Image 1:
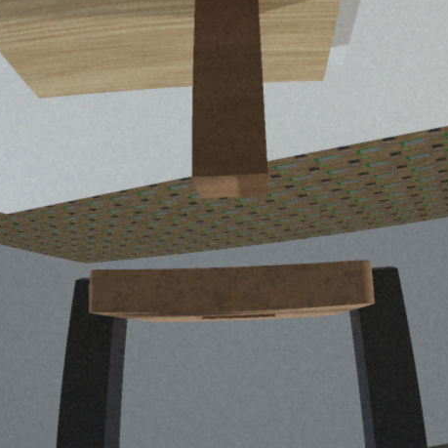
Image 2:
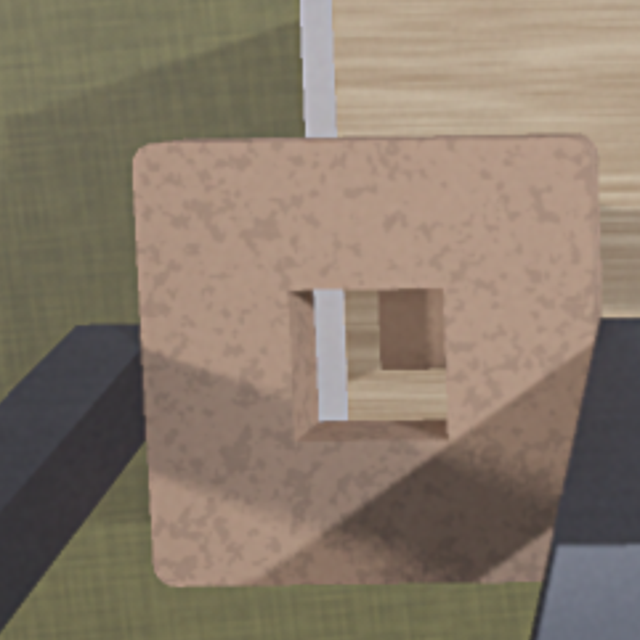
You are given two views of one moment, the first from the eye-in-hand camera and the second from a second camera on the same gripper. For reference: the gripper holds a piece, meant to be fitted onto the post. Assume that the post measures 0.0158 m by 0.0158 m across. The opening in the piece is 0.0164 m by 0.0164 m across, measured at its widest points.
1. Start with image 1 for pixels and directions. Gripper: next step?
It's lined up and straight, so push it straight on.
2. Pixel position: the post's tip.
(232, 186)
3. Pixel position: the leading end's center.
(235, 282)
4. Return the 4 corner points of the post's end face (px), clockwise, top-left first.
(191, 176), (268, 173), (267, 195), (200, 198)
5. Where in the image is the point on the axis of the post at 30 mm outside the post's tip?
(236, 324)
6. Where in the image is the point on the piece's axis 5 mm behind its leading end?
(236, 306)
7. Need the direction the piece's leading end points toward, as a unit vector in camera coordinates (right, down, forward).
[-0.04, -0.94, 0.33]
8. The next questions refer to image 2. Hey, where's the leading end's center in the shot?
(389, 348)
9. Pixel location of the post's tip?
(439, 309)
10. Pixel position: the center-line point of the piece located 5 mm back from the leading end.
(375, 360)
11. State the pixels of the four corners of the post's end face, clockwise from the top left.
(376, 250), (498, 248), (501, 368), (380, 370)
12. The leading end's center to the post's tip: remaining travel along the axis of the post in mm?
21.1 mm
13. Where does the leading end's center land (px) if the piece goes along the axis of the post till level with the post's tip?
(438, 309)
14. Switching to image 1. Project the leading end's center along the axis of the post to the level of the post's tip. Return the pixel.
(232, 186)
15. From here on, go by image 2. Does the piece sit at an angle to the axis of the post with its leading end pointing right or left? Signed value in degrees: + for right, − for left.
0
